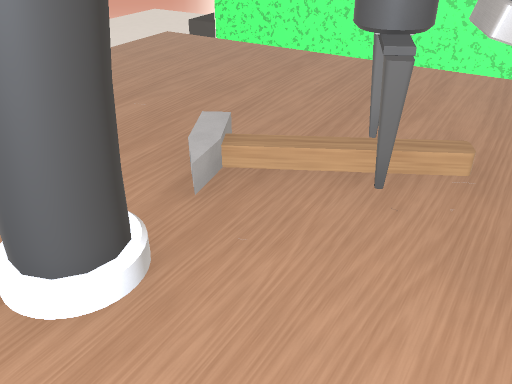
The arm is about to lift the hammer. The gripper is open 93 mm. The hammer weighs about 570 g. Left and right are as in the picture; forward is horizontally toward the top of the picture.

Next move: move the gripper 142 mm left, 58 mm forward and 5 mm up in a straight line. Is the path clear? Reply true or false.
false
